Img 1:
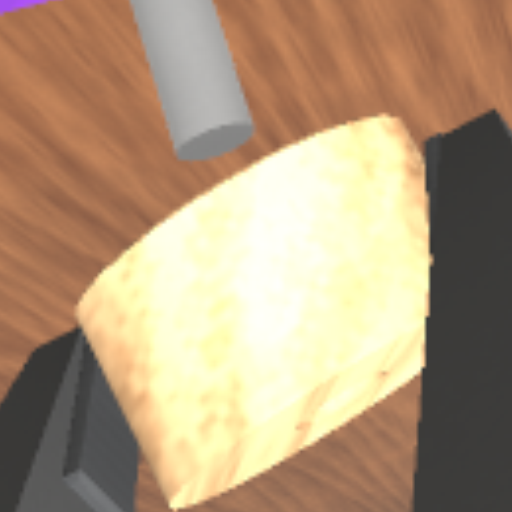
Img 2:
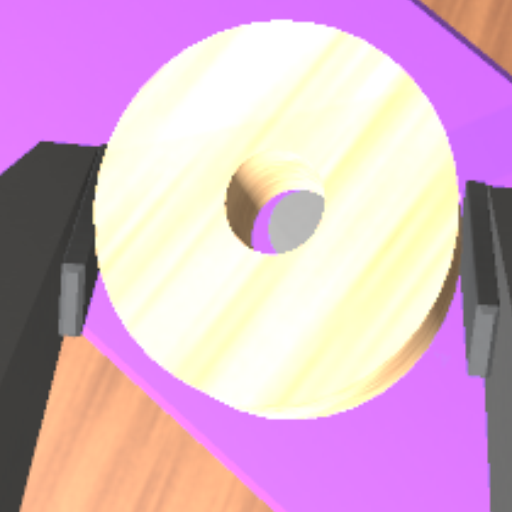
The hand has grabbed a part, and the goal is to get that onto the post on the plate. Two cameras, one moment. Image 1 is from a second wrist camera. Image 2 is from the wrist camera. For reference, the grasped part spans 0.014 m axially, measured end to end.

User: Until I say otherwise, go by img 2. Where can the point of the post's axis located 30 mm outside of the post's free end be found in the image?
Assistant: (309, 226)
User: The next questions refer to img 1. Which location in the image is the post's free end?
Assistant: (215, 142)
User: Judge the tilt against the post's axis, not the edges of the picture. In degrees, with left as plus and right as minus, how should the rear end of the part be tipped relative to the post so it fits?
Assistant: +11°
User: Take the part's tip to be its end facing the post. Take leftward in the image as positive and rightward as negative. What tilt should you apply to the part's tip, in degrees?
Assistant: -11°
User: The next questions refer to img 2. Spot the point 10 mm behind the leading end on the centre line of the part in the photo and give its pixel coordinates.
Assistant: (282, 212)
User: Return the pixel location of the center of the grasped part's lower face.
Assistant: (297, 236)
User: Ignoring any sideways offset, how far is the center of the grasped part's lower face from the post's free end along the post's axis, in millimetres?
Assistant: 6.3 mm
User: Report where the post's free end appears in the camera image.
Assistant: (304, 228)
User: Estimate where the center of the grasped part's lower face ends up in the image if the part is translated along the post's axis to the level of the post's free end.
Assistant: (296, 236)
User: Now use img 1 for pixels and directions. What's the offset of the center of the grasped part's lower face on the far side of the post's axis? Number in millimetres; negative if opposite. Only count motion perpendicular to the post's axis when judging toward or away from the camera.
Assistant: -0.9
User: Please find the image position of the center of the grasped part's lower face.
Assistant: (242, 217)
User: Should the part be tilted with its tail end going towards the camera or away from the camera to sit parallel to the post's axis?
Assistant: Towards
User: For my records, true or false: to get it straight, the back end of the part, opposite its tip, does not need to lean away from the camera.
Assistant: True
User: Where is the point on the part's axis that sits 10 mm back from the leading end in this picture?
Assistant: (310, 341)
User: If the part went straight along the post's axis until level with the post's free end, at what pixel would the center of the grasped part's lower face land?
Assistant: (217, 137)
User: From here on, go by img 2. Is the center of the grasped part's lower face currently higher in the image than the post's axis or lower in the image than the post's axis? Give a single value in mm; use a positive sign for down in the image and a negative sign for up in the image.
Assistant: 0.6
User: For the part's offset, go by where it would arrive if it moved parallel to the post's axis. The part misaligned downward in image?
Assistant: Yes
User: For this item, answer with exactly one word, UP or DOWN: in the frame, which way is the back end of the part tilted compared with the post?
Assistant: UP
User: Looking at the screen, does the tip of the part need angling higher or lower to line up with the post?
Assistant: Higher
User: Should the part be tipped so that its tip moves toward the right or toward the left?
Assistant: Its tip should move toward the left.
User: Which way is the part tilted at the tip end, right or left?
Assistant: Right
